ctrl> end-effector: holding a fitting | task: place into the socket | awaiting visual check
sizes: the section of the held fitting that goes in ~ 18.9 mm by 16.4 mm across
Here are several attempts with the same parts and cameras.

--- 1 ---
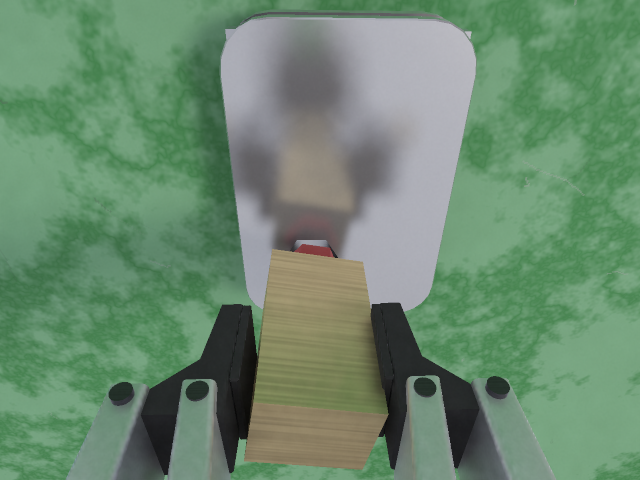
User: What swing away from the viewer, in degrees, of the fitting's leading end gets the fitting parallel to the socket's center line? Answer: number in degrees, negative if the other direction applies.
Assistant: 0
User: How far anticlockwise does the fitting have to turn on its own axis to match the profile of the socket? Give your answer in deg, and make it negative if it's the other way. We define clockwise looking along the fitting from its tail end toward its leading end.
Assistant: 10
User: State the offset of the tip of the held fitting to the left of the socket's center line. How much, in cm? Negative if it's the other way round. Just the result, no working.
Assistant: 0.00
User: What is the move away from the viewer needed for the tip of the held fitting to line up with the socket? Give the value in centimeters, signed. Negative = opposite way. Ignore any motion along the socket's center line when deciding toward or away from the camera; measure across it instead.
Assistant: 0.22
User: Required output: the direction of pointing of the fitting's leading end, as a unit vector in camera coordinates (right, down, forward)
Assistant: [-0.03, -0.58, 0.81]

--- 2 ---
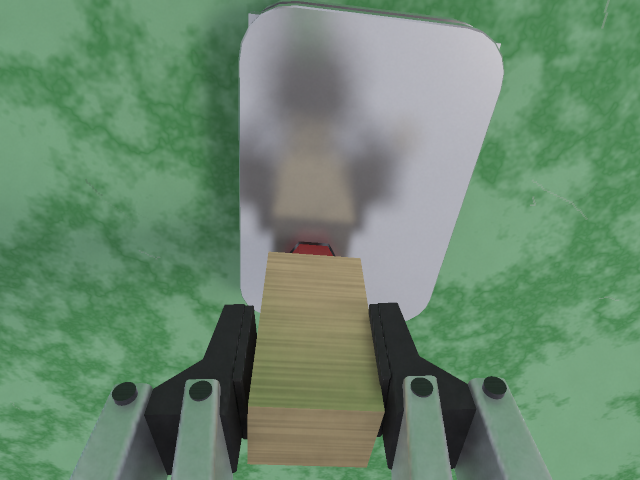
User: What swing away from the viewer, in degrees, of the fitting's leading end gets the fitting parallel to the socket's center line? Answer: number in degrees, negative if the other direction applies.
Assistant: 0
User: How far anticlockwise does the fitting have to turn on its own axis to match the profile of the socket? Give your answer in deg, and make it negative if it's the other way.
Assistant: 0
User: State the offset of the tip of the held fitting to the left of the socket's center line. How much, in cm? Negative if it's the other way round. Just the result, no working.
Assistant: 0.01
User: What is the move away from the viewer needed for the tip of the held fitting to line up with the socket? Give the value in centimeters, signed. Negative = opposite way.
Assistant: -0.01
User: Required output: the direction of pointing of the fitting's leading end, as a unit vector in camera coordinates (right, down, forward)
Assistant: [-0.03, -0.58, 0.81]

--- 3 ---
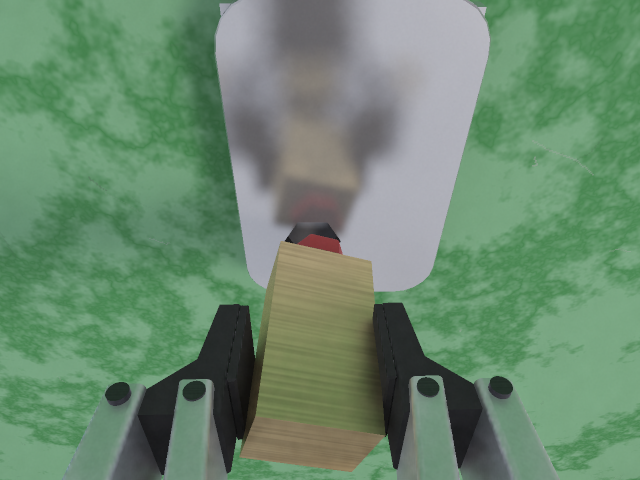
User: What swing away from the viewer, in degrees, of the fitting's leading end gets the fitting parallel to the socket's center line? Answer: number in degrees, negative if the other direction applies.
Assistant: 1
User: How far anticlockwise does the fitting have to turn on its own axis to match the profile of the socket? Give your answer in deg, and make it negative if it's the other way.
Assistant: 15
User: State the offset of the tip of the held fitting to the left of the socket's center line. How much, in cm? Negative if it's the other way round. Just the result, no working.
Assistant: -0.18
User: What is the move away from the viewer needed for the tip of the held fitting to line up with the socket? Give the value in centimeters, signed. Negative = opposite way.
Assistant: 0.13
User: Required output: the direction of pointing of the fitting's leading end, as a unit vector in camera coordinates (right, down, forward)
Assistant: [0.02, -0.69, 0.73]

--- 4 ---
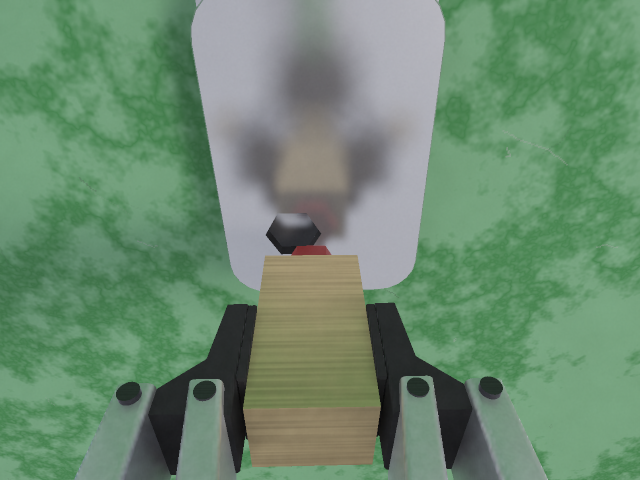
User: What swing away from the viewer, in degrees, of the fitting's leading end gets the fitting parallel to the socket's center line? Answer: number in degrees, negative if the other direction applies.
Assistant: 0
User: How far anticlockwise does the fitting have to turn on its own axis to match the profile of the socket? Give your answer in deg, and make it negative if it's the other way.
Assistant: 2
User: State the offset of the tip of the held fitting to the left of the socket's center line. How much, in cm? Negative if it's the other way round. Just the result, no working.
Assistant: -0.67
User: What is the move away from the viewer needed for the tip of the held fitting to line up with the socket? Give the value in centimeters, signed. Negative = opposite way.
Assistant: -0.47
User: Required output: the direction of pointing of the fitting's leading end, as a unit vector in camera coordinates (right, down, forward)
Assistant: [-0.03, -0.58, 0.82]

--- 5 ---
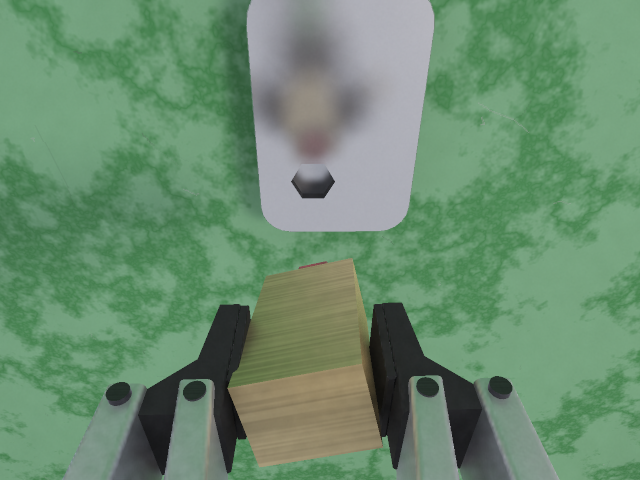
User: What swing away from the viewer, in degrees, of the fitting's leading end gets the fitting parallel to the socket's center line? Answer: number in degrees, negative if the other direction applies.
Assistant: -13
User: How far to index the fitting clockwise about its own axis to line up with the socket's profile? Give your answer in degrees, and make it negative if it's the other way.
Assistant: 14
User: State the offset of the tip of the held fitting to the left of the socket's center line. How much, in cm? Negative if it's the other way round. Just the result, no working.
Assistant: -0.13
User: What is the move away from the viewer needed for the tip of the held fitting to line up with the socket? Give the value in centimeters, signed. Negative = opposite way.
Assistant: -1.03
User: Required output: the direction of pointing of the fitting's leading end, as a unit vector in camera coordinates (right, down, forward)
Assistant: [0.02, -0.38, 0.93]

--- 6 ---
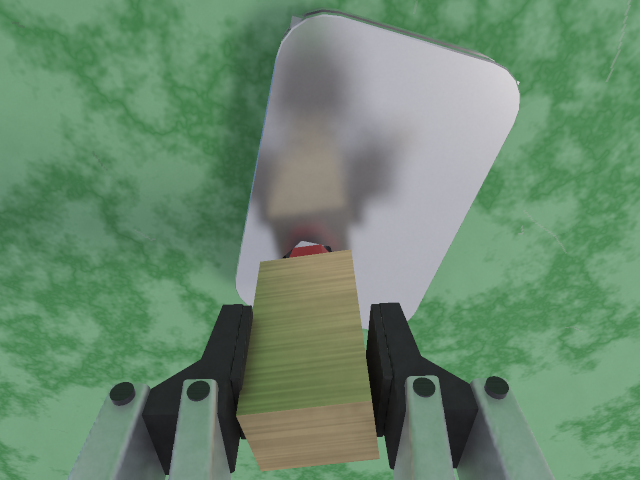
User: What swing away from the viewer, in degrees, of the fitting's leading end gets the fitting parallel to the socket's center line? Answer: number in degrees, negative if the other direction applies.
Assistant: 0
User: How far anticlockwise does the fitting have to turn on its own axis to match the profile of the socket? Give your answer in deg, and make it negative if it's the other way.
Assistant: -23
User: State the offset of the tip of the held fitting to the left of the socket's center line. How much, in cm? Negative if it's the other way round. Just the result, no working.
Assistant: -0.04
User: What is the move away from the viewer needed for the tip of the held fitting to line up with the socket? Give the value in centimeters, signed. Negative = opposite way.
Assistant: 0.17
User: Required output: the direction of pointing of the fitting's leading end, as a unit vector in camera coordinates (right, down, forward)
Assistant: [-0.03, -0.58, 0.82]
